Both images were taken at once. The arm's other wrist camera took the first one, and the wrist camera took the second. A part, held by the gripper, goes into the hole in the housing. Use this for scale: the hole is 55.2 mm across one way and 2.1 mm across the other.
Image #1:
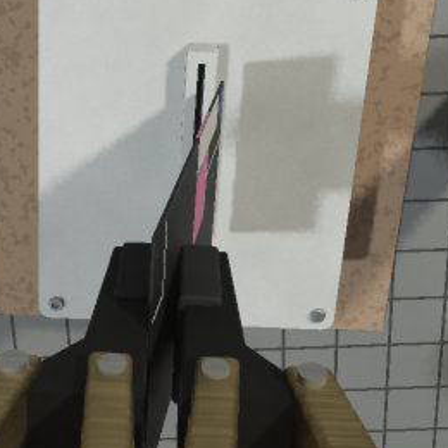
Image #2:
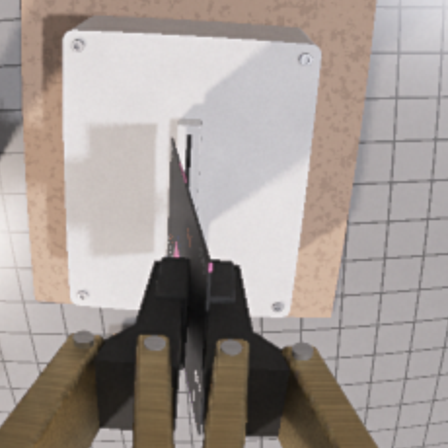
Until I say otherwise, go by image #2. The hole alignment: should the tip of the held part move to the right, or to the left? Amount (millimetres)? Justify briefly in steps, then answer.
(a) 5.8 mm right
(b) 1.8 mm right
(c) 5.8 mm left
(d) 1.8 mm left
Tip at (169, 207), hole at (185, 204)
Gap along the axis ≈ 7.1 mm
Pushed straight in, it lands at (170, 199)
Its miss has a component of 15.5 px to the left
Scale that way ≈ 2.69 px/mm
Offset = 15.5 / 2.69 = 5.8 mm
Answer: a

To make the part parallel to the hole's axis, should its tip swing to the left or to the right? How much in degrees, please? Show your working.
Tip at (169, 207)
50 mm back along its center line: (185, 281)
If it were straight, that would be at (157, 280)
The difference has a component of 28.0 px to the right
At about 3.48 px/mm, that's 28.0 / 3.48 = 8.0 mm
Its rear end leans asin(8.0 / 50) = 9° that way, so its tip points to the left
Answer: Right, 9 degrees

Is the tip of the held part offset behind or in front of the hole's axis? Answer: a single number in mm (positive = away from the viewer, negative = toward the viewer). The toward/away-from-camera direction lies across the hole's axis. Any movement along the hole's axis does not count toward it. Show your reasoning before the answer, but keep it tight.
Image #2: tip at (169, 207), hole at (185, 204)
Image #1: tip at (215, 173), hole at (195, 156)
Let g be the gap along the axis, d the offset away from image #2's camera, and s the offset to the right in image #2
s ≈ -5.8 mm
In image #2 it looks 1.8 mm out along the axis: 0.42 g + 0.91 d + 0.03 s = 1.8
In image #1 it looks 4.6 mm out along the axis: 0.4 g - 0.91 d - 0.13 s = 4.6
Solving: g = 7.1 mm, d = -1.1 mm
Answer: -1.1
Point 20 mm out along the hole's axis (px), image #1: (195, 187)
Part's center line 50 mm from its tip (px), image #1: (183, 268)
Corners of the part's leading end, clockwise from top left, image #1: (220, 85), (223, 86), (210, 254), (207, 254)
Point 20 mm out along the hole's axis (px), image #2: (183, 228)
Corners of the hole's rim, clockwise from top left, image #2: (186, 134), (192, 135), (185, 267), (180, 267)
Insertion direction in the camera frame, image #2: [-0.03, -0.32, 0.95]
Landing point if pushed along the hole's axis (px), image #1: (215, 162)

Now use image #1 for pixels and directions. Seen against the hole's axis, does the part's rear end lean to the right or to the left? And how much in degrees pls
Left, 9 degrees

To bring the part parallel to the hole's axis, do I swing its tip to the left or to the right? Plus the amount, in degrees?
Left, 9 degrees
